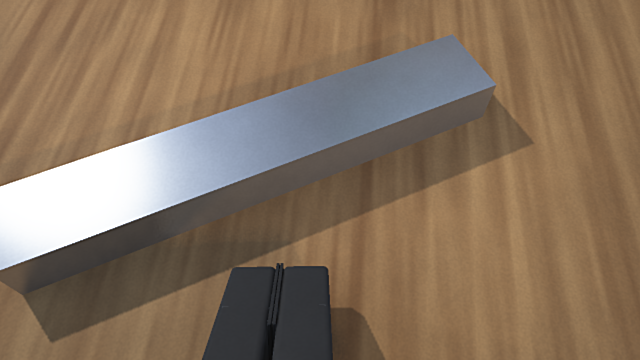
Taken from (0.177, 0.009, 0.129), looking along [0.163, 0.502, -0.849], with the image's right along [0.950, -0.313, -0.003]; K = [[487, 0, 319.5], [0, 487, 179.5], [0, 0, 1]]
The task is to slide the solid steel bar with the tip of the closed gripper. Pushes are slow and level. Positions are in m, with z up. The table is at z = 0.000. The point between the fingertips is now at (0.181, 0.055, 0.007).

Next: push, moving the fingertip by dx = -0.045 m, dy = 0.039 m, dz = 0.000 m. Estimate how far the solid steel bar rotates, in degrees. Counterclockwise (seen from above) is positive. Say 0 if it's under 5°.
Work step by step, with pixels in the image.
The push goes from (280, 280) to (93, 203).
In the image, it goes mostly left.
The center of mass is at (260, 150).
The push's line passes below the center of mass.
Pushing left, below the center of mass, turns it clockwise.
Answer: -13
